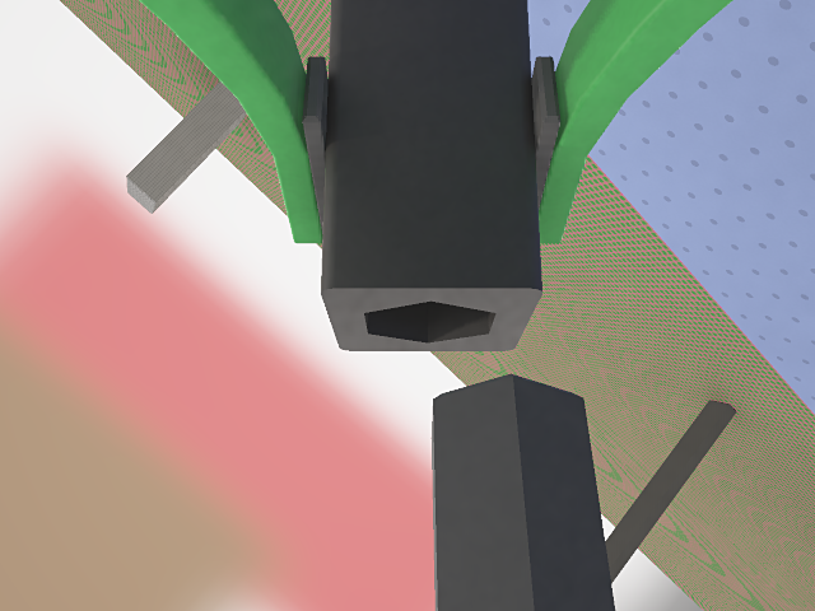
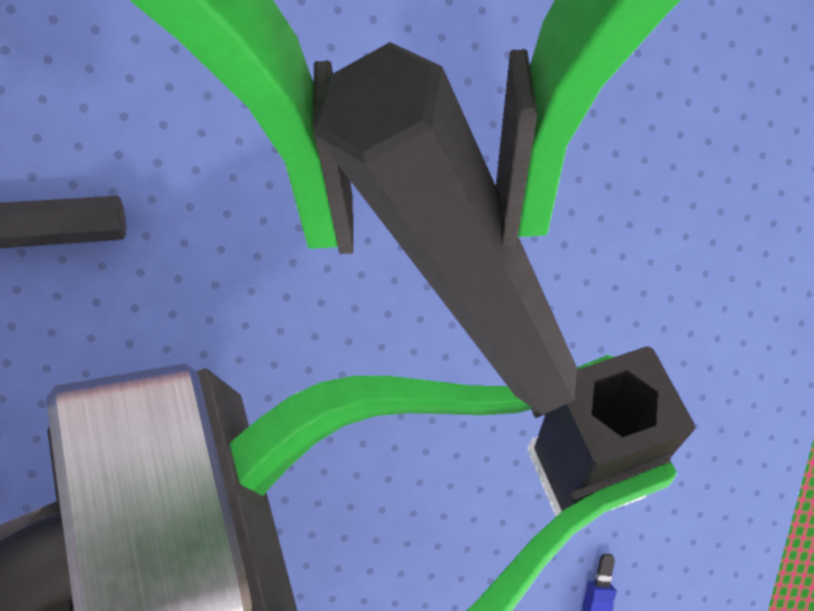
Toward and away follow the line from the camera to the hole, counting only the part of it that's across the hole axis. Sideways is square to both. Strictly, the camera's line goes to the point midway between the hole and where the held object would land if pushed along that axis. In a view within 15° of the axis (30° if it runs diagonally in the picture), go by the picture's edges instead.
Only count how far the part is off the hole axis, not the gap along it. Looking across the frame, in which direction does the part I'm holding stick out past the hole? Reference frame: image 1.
To the right.

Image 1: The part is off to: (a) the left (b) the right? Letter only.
b

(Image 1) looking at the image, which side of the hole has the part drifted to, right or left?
right

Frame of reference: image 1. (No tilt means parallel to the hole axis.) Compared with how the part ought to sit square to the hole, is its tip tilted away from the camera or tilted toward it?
Away from the camera

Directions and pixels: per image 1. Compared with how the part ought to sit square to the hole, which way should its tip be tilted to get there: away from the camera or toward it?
Toward it

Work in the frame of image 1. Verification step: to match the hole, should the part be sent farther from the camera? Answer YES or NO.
YES

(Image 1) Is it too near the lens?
Yes

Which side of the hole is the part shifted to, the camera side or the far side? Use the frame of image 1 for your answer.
The camera side, 17 mm.
